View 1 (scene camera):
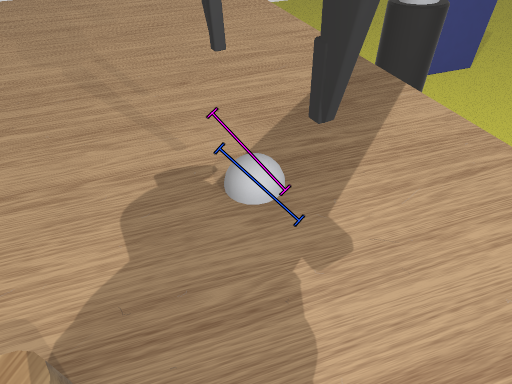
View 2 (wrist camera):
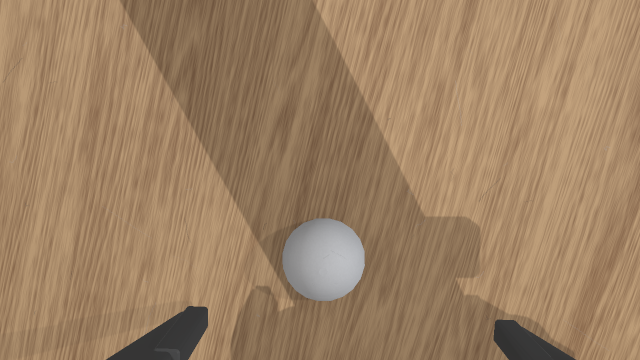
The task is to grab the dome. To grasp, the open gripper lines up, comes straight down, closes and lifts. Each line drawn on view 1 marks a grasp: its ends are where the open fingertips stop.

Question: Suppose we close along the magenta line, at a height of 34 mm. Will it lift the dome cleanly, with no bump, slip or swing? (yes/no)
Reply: no
